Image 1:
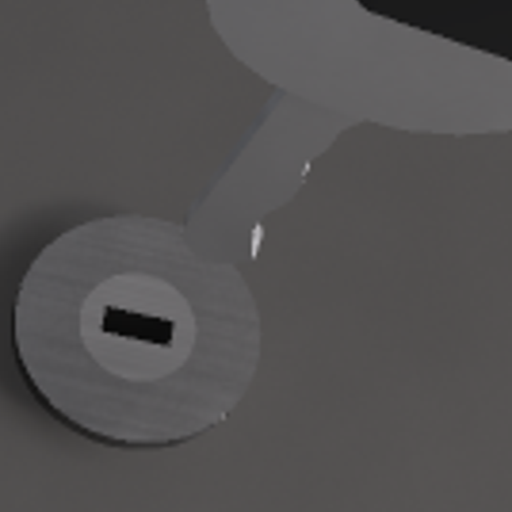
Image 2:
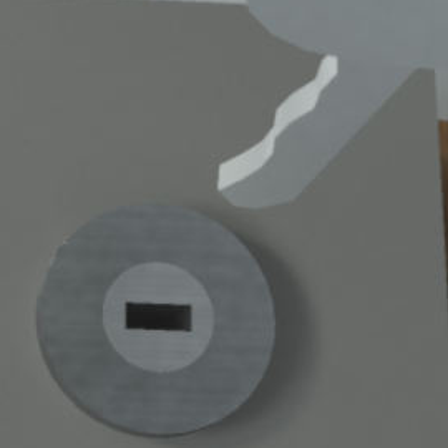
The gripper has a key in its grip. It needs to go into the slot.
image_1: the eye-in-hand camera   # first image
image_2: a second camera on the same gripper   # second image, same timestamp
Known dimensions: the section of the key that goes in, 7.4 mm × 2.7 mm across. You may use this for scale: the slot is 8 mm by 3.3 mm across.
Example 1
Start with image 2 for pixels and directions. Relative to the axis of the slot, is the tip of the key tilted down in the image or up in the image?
down
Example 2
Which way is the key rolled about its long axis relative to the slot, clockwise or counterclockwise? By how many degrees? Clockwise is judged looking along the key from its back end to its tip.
clockwise, 6 deg
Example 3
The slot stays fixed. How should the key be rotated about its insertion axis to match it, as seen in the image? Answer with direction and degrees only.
counterclockwise 6 degrees
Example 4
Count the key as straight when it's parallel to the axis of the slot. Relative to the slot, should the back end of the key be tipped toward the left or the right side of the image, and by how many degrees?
Toward the right side, 2 degrees
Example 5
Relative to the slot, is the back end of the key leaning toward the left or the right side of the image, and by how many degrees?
Toward the left side, 2 degrees
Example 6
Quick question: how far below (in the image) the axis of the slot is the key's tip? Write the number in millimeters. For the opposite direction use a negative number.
-4.8
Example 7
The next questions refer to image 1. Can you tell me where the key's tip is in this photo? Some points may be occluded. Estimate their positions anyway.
[210, 248]
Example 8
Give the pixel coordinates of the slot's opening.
[137, 326]
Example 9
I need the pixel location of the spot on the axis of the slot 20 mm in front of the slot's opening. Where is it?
[186, 248]
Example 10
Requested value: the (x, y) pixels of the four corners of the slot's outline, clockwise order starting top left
[105, 305], [174, 321], [169, 347], [100, 331]
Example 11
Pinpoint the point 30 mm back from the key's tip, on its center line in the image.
[336, 95]
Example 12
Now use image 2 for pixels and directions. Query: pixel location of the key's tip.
[245, 194]
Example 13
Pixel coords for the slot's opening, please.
[158, 316]
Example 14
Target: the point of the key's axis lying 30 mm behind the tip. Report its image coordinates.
[369, 47]
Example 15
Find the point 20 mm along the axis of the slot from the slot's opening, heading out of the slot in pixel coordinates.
[217, 268]
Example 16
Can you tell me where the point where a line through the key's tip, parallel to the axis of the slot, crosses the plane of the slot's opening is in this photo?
[154, 278]
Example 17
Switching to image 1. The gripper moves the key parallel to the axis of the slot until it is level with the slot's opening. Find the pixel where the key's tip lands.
[133, 364]
